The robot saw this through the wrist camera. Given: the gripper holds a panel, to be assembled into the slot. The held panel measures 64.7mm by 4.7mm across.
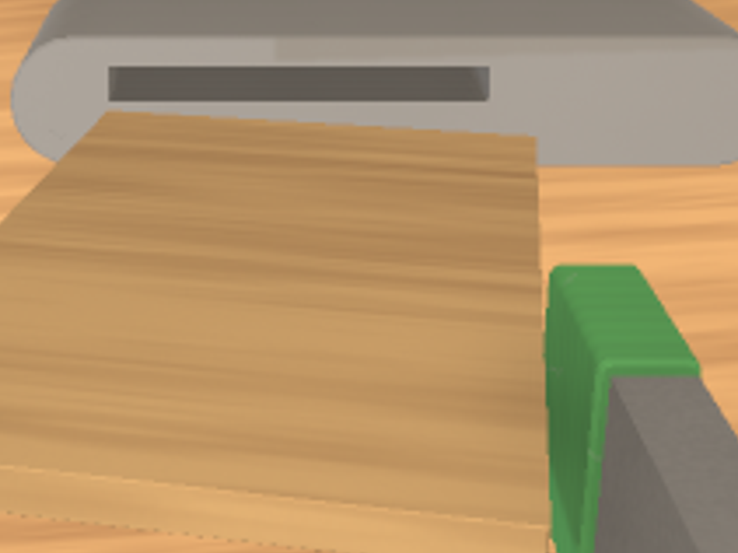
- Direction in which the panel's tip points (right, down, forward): [0.20, -0.27, 0.94]
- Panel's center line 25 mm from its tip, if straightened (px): [326, 196]

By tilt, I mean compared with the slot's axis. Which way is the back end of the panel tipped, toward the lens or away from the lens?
Toward the lens

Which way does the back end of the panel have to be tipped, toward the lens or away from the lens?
Away from the lens
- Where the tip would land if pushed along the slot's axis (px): [304, 74]
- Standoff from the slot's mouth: 34.2 mm
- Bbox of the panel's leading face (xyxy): [108, 109, 536, 165]
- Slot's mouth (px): [299, 84]

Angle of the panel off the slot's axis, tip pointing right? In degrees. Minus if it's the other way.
11
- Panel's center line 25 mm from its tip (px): [289, 194]

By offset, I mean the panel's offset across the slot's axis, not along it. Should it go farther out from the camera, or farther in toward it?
Farther out from the camera, 1.6 mm.
